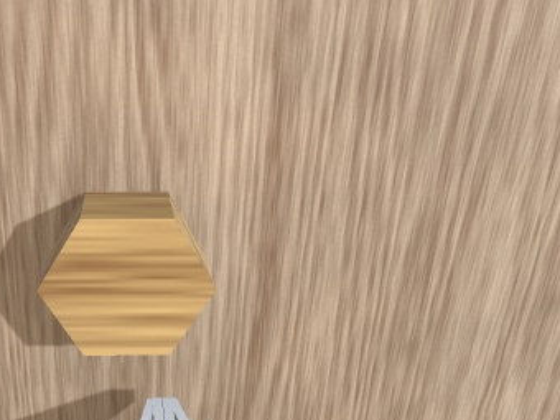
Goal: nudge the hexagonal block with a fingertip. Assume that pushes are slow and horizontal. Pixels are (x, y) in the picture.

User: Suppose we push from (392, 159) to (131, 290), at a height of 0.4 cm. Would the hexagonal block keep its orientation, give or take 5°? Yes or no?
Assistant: No
